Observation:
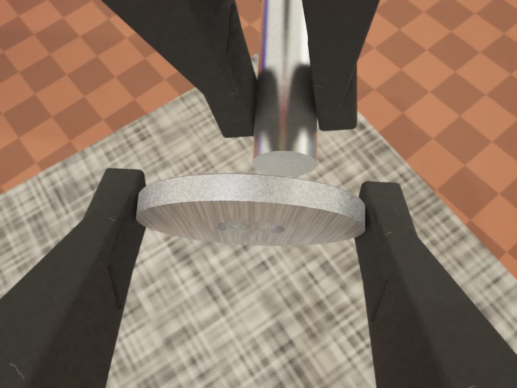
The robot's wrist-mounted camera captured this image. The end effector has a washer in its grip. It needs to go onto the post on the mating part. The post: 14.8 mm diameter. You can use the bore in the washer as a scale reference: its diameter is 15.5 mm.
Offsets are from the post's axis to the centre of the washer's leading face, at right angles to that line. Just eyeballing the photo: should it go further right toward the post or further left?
It should go further right.

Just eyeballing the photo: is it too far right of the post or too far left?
It's too far left.

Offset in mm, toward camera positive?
-1.6 mm

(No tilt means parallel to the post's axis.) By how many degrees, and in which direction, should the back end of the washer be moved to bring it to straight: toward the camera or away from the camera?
5°, toward the camera

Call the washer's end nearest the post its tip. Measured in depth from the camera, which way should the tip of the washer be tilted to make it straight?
Away from the camera

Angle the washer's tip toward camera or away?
away
